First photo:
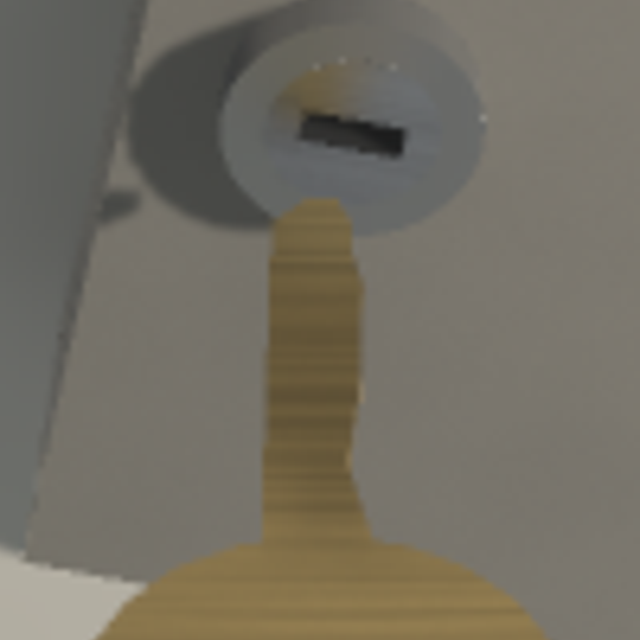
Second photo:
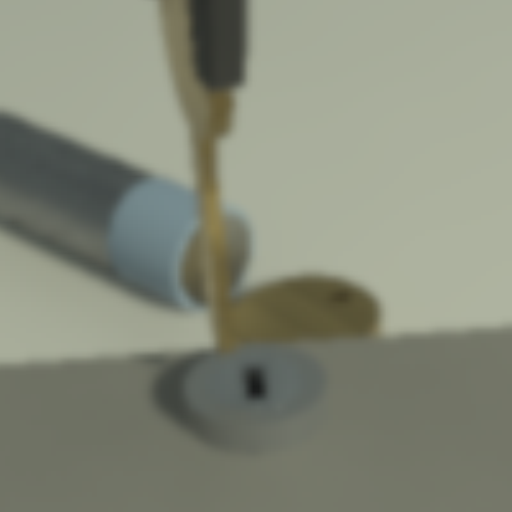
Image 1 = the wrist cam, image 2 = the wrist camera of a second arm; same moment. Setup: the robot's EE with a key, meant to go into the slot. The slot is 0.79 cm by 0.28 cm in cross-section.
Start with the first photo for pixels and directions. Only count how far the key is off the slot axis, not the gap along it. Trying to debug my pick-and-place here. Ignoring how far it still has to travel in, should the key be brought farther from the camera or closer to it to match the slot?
Closer
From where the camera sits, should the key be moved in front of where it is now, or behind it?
in front
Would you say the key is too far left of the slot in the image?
Yes
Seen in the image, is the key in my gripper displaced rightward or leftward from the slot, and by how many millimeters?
Leftward, 2 mm
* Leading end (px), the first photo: (322, 209)
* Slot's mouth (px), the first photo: (352, 134)
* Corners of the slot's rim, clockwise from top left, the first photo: (305, 109), (408, 129), (399, 159), (296, 139)
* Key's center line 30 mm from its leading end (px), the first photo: (322, 506)
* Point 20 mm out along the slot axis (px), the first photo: (356, 310)
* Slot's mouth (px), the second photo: (254, 382)
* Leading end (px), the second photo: (224, 349)
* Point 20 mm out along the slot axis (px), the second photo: (243, 258)
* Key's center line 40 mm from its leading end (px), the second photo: (198, 86)
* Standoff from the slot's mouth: 5 mm
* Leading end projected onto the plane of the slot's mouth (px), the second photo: (227, 378)
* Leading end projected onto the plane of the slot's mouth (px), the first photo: (322, 169)
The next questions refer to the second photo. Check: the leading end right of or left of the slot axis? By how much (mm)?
Left, 4 mm
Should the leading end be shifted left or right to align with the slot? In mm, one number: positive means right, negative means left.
4
